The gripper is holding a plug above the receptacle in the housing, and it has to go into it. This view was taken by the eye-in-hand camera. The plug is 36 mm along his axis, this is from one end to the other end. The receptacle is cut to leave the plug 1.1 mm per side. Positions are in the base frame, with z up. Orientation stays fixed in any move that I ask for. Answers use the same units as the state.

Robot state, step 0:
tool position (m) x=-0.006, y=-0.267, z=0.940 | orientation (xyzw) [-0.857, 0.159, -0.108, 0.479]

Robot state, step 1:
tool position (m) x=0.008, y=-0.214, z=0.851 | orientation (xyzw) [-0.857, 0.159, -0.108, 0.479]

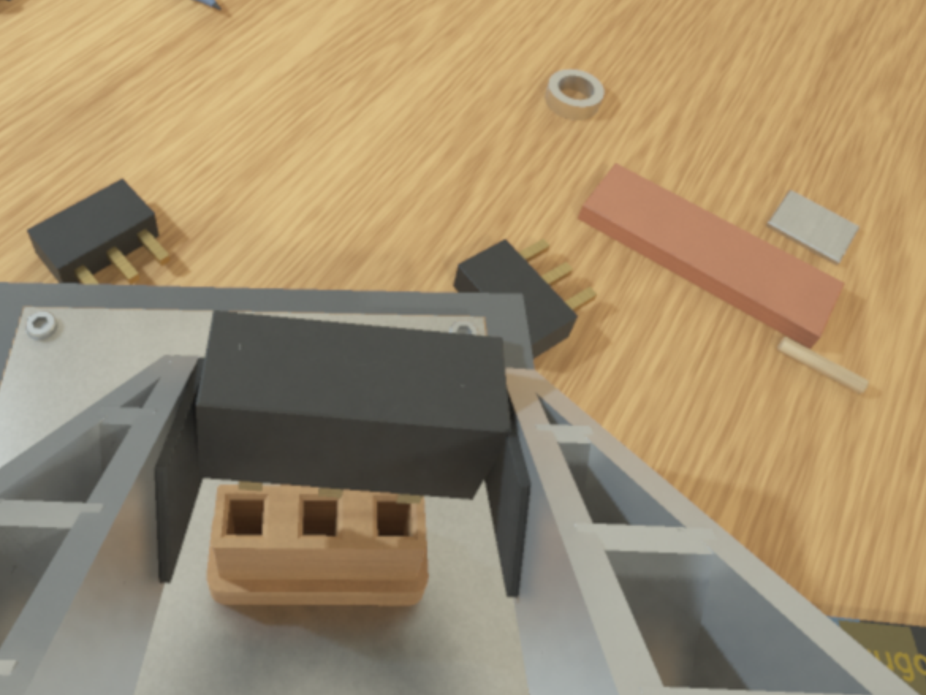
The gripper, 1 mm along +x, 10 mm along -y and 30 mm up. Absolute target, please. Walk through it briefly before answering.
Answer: Now at x=0.008, y=-0.214, z=0.851
Move by x=0.001, y=-0.010, z=0.030
x: 0.008 + 0.001 = 0.009
y: -0.214 - 0.010 = -0.224
z: 0.851 + 0.030 = 0.881
Answer: x=0.009, y=-0.224, z=0.881
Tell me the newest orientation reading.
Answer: [-0.857, 0.159, -0.108, 0.479]
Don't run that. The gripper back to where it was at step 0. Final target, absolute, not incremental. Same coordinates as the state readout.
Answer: x=-0.006, y=-0.267, z=0.940
